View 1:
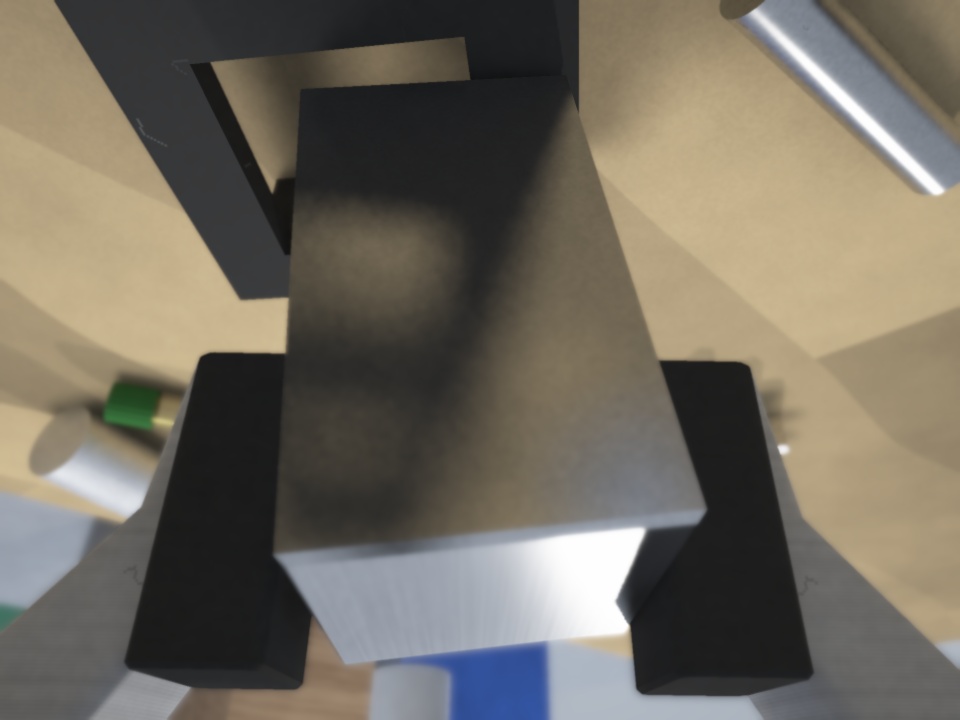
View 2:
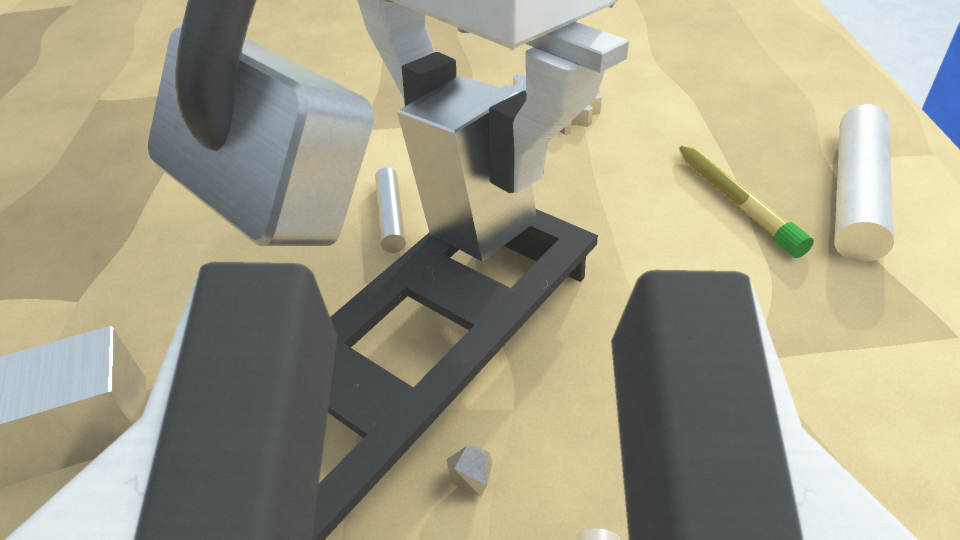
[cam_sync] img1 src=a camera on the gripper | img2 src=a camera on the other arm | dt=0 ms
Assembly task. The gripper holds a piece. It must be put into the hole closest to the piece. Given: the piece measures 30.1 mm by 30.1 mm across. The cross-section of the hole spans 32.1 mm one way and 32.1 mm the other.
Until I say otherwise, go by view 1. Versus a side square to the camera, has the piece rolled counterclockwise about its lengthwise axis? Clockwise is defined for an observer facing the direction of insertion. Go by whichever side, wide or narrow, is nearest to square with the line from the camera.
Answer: No
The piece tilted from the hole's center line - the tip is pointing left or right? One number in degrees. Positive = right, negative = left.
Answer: -7
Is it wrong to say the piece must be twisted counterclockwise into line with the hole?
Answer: No
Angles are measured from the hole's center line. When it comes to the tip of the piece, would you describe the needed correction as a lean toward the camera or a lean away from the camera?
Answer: Toward
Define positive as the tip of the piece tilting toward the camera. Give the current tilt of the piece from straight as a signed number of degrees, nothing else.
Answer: -2
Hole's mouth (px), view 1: x=360, y=163
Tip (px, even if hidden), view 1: x=439, y=182
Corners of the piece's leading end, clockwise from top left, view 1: x=308, y=90, x=558, y=77, x=538, y=252, x=344, y=266
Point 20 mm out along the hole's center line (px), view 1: x=339, y=278
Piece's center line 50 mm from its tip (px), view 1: x=483, y=550
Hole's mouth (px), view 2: x=501, y=246
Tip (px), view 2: x=483, y=228
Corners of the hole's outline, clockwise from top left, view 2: x=442, y=254, x=493, y=209, x=559, y=238, x=510, y=288
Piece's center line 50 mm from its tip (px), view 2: x=459, y=114
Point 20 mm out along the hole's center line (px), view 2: x=499, y=206
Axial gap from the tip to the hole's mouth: 2 mm
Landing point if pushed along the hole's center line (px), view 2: x=483, y=233
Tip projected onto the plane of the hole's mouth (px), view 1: x=440, y=170
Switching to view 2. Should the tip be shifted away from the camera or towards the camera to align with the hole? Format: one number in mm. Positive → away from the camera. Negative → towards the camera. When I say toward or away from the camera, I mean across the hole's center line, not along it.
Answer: -8
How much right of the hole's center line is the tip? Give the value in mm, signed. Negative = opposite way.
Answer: -7
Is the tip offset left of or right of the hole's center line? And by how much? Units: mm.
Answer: Left, 7 mm
